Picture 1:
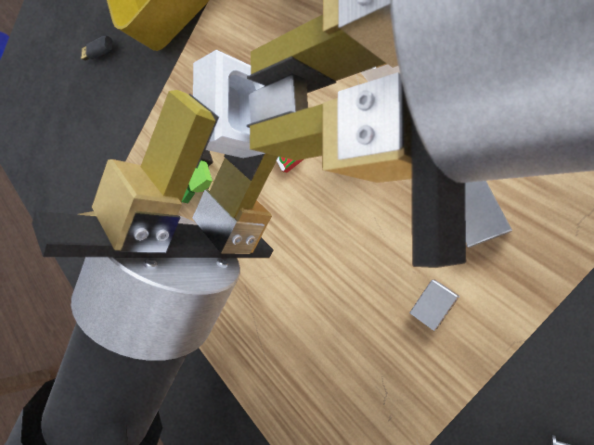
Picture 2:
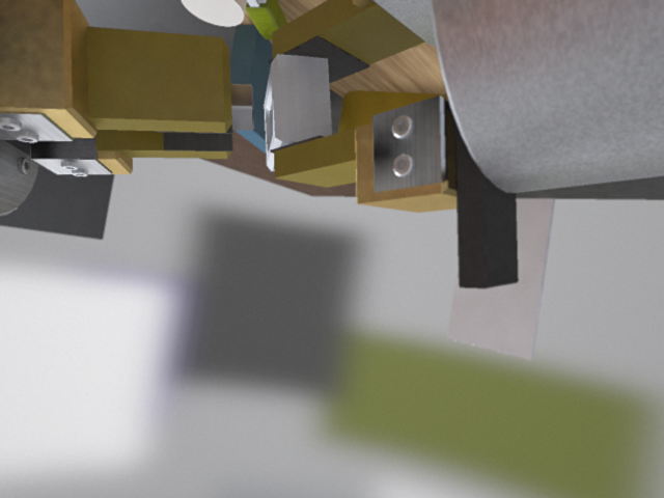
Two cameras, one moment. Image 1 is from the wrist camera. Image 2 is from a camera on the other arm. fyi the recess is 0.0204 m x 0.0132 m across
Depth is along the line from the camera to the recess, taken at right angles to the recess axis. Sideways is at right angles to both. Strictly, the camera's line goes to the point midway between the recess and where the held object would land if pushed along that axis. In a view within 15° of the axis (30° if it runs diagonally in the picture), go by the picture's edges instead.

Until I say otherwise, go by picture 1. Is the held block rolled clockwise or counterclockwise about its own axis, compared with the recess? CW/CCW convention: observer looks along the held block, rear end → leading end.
Counterclockwise
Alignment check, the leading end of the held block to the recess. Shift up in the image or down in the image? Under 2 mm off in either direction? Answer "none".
Up
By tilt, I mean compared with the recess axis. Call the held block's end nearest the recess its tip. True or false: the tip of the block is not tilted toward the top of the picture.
True
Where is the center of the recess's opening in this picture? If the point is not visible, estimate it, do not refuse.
[244, 104]
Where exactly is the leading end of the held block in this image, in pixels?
[257, 115]
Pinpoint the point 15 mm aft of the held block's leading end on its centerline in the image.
[287, 103]
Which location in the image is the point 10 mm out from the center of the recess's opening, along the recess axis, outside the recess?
[263, 97]
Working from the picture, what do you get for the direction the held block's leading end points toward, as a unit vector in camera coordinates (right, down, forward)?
[-0.74, 0.06, 0.67]
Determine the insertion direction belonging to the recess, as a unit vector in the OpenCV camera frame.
[-0.74, 0.02, 0.67]
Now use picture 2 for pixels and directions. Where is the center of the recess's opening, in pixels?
[269, 120]
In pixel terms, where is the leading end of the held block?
[253, 108]
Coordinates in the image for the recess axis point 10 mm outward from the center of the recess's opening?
[236, 119]
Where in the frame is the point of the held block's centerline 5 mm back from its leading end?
[236, 108]
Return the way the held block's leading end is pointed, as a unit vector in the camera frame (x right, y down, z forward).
[0.98, -0.05, 0.20]
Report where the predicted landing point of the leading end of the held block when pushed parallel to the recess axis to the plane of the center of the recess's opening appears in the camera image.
[270, 109]
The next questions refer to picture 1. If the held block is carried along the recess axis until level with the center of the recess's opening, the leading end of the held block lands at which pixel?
[248, 118]
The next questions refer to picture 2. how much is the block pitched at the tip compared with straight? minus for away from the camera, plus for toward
+2°
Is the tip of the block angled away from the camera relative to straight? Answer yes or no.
no
